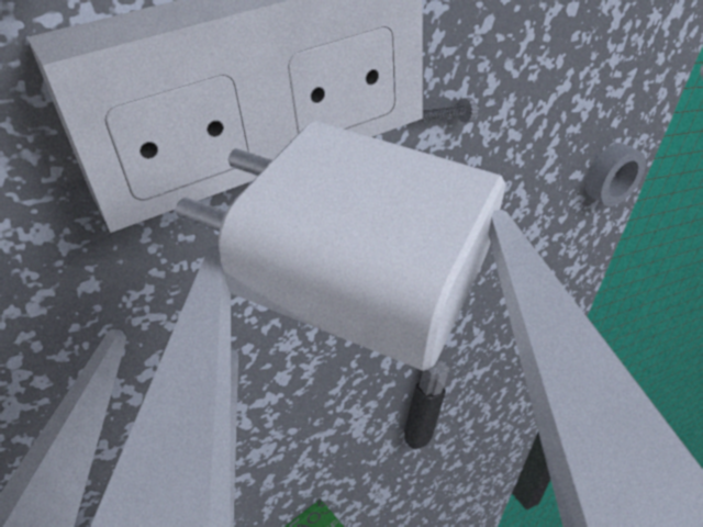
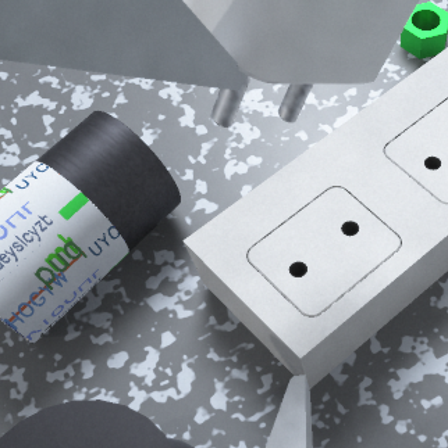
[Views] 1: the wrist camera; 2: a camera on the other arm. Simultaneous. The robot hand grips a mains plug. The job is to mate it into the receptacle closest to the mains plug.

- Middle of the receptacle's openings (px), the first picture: (182, 139)
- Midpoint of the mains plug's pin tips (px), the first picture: (207, 180)
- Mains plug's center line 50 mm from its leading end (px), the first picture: (426, 256)
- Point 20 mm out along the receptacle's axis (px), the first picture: (208, 170)
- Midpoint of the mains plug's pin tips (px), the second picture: (255, 119)
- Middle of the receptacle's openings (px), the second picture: (324, 248)
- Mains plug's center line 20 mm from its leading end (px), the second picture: (294, 27)
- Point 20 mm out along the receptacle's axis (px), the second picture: (318, 201)
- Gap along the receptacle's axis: 41.8 mm
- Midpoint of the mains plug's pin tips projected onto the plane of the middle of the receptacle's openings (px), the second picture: (282, 237)
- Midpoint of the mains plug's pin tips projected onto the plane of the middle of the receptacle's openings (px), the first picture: (150, 110)
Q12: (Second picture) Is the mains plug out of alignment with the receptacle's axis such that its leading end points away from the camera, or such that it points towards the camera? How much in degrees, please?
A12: Towards, 13°
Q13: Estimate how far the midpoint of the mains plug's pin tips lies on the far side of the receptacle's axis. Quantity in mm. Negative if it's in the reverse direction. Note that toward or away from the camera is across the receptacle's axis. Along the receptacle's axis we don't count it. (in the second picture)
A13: 5.5
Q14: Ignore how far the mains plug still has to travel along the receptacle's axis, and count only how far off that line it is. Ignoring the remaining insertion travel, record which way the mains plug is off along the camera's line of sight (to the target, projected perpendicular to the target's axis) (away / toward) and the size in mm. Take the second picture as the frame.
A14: Away, 5.5 mm
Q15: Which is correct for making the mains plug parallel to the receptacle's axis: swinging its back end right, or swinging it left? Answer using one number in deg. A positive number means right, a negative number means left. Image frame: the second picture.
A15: -32
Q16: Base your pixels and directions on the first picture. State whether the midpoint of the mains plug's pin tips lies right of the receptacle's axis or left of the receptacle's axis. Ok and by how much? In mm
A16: Left, 6.9 mm
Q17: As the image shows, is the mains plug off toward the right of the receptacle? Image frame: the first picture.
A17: No
